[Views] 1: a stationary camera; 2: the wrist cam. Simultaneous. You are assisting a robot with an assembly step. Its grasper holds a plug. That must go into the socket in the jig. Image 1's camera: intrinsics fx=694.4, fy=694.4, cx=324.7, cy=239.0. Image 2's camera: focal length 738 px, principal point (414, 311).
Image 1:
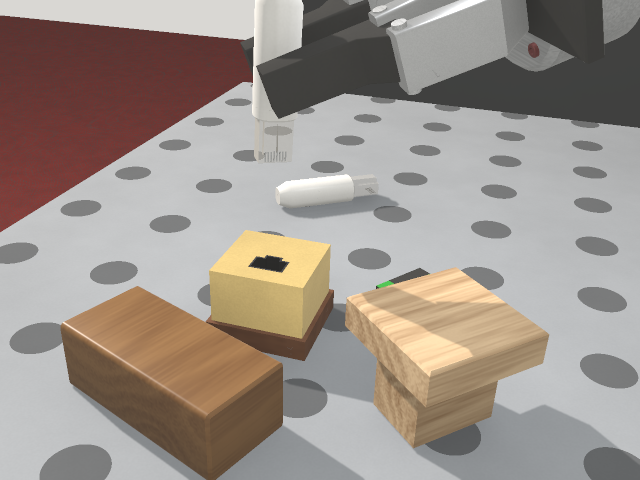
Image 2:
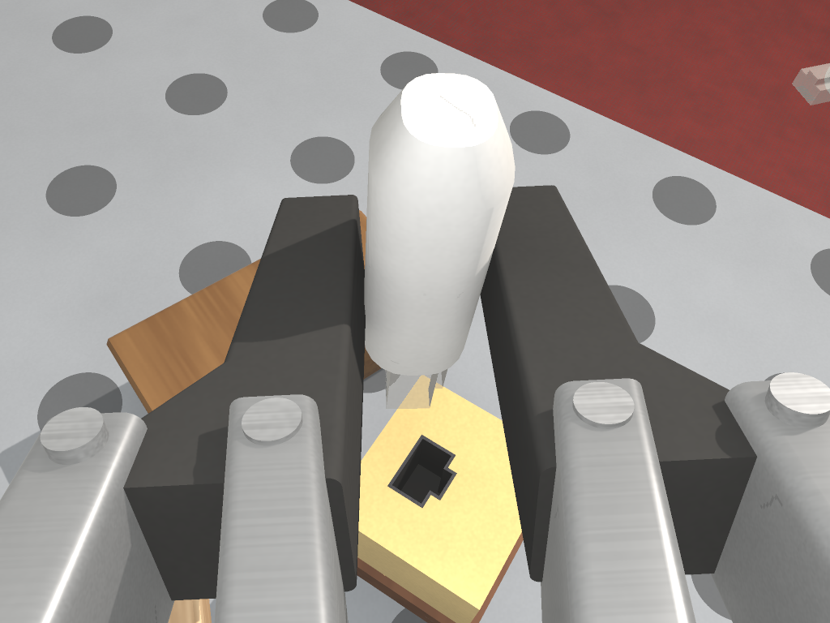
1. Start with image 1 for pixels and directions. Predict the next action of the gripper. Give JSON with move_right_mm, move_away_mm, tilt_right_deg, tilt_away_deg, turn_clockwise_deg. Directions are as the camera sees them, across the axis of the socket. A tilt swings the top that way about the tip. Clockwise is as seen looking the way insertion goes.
{"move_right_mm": -1.5, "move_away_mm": 5.2, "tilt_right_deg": -2, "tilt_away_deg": -2, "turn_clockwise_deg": 35}
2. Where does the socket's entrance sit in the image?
(268, 264)
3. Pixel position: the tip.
(272, 159)
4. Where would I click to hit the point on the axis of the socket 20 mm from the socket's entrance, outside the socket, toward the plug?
(268, 216)
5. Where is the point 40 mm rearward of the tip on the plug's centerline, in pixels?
(277, 39)
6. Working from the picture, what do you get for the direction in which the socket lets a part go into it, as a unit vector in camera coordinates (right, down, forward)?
[-0.03, 0.89, 0.46]
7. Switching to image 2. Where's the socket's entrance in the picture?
(422, 470)
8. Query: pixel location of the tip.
(406, 374)
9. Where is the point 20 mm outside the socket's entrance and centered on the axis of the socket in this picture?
(429, 432)
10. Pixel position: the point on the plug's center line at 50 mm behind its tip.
(441, 160)
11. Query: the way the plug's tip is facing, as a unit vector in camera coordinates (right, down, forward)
[-0.08, 0.49, 0.87]
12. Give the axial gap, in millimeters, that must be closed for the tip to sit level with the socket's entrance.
44 mm
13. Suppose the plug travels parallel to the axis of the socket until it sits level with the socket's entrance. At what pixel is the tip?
(396, 472)
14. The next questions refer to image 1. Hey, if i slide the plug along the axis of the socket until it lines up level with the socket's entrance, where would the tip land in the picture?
(273, 271)
